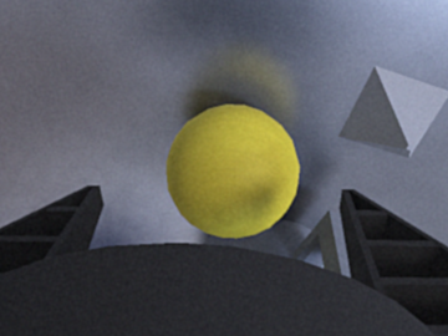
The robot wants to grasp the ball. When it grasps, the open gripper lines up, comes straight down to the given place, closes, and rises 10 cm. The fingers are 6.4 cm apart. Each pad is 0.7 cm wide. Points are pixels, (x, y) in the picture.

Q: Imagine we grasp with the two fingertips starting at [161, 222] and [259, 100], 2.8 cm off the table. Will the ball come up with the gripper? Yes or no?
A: Yes
